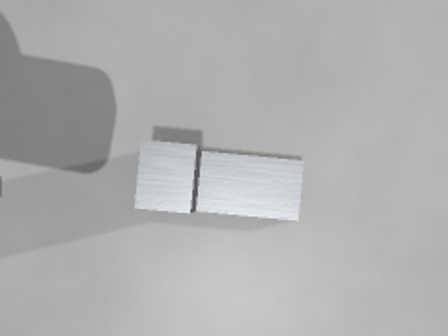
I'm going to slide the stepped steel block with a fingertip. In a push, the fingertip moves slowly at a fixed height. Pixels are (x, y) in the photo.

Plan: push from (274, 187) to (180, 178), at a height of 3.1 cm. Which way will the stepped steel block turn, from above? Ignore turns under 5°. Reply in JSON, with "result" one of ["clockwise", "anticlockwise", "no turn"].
{"result": "no turn"}
